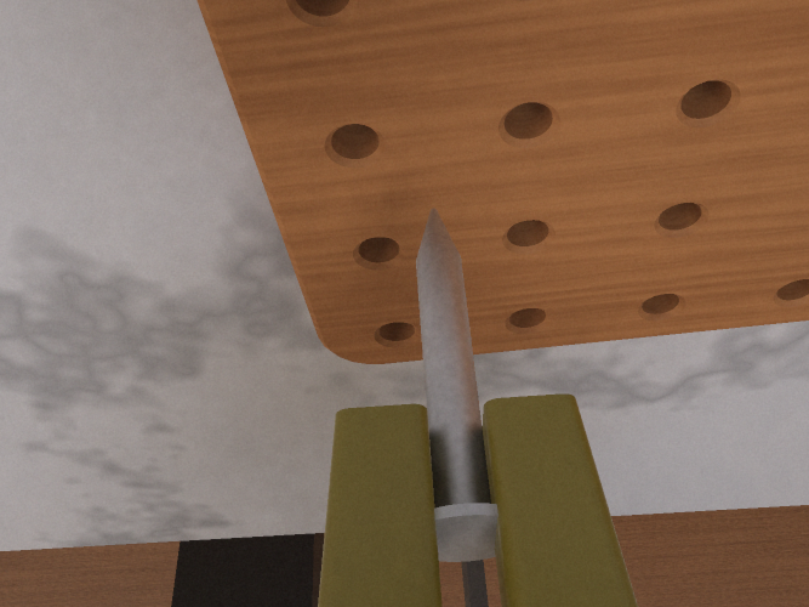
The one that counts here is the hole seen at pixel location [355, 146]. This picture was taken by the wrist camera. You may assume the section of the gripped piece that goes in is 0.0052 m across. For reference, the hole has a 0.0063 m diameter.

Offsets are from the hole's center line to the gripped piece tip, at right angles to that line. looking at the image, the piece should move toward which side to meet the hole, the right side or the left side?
the left side

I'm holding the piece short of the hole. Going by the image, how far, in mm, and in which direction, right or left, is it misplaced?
9 mm, right

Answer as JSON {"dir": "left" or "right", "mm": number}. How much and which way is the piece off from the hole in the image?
{"dir": "right", "mm": 9}
